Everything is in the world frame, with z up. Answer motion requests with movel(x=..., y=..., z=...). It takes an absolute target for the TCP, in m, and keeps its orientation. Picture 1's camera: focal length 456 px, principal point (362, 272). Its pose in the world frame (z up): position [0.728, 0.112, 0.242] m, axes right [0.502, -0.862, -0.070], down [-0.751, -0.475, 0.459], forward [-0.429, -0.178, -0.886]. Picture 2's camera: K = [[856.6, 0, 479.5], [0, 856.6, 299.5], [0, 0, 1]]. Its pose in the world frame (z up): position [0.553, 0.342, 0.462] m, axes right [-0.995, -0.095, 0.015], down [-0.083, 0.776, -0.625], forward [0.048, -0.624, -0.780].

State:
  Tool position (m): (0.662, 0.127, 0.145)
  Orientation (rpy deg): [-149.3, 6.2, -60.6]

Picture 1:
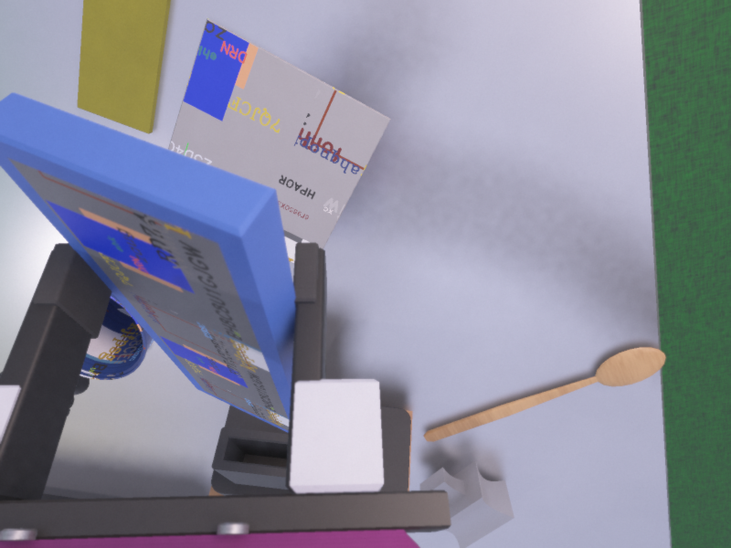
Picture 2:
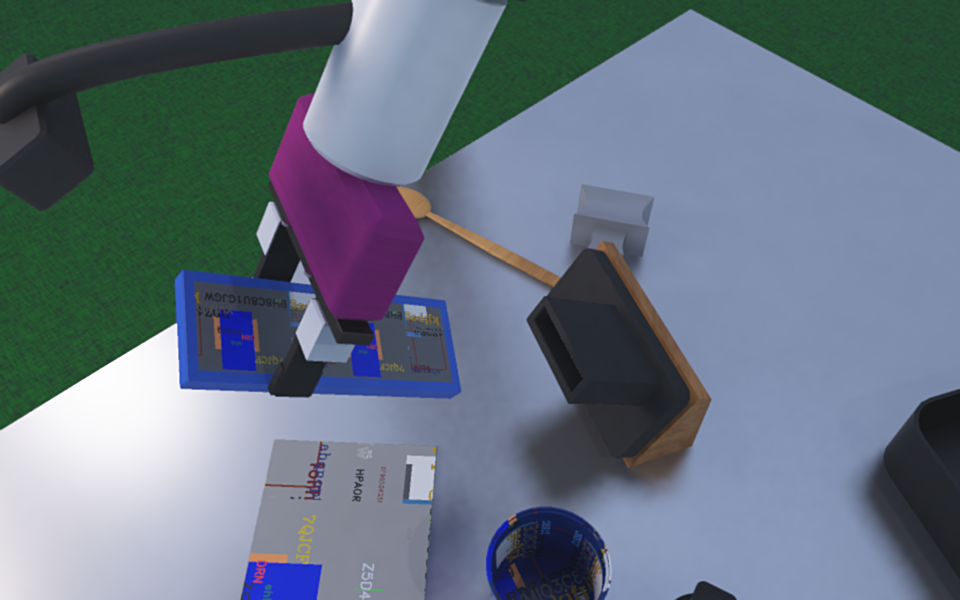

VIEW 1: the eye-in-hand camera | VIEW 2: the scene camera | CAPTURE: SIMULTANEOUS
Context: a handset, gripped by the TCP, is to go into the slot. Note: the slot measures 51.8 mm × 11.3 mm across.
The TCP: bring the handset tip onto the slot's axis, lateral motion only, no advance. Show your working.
Now at (0.662, 0.127, 0.145)
Move by (-0.003, -0.001, 0.006)
x: 0.662 - 0.003 = 0.659
y: 0.127 - 0.001 = 0.126
z: 0.145 + 0.006 = 0.151
=> movel(x=0.659, y=0.126, z=0.151)
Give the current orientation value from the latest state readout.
[-149.3, 6.2, -60.6]
